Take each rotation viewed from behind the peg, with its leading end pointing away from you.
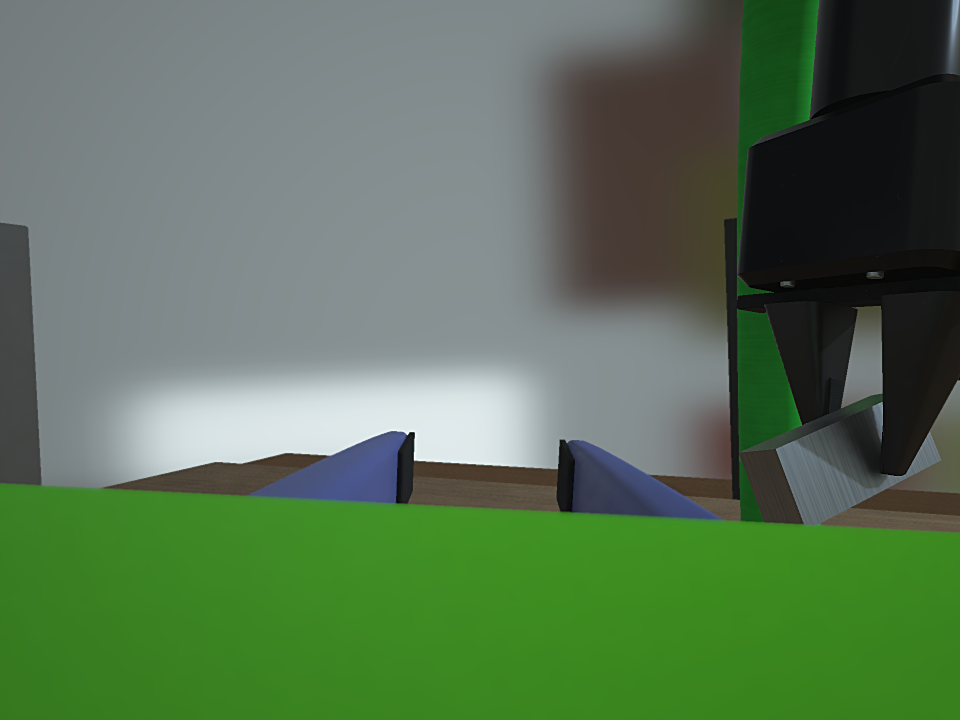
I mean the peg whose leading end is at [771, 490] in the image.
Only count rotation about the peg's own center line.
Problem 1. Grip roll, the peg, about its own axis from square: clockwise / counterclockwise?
Clockwise
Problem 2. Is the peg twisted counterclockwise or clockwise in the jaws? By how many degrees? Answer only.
Clockwise, 13 degrees
